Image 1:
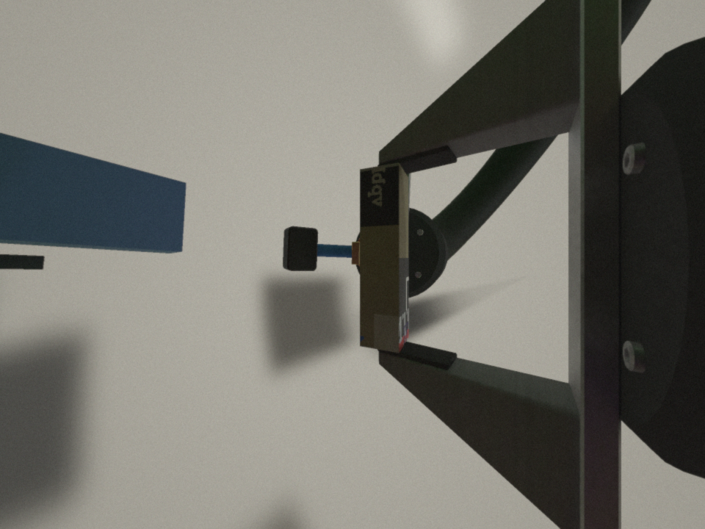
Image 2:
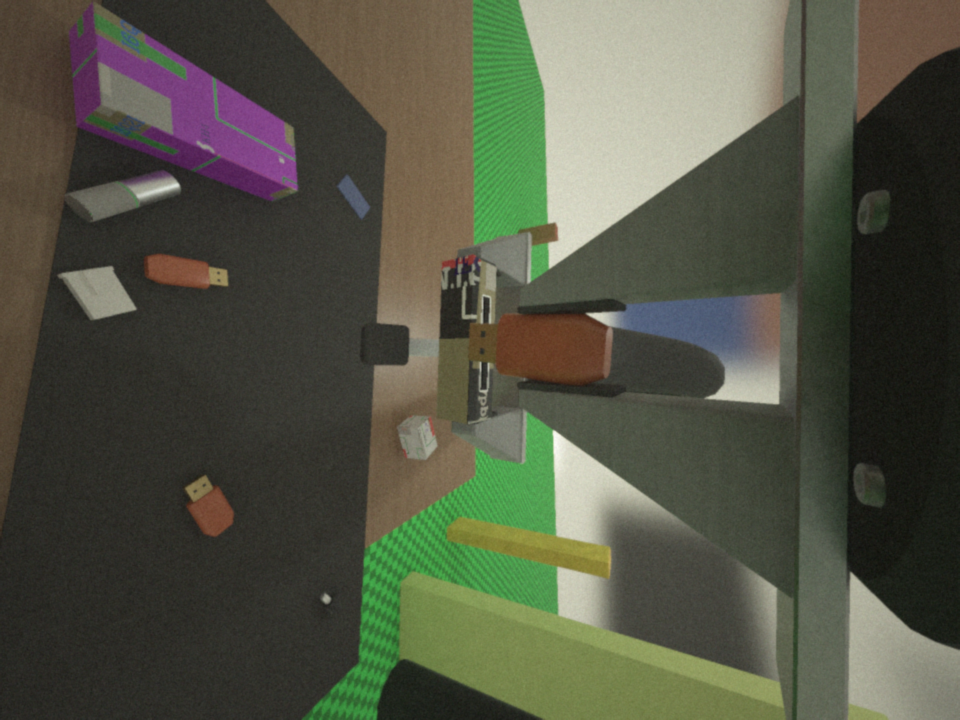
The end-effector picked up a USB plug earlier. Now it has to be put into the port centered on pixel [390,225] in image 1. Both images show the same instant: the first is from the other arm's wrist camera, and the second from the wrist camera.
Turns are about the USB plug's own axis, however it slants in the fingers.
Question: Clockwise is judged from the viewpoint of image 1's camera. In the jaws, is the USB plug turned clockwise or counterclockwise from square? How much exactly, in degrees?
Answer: 0 degrees
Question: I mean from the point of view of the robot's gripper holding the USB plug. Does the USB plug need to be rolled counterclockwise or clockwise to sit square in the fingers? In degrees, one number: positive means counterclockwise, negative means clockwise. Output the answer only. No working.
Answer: 0
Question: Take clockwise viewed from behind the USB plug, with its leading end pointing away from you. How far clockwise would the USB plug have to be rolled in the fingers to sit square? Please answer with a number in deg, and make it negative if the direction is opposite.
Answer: 0
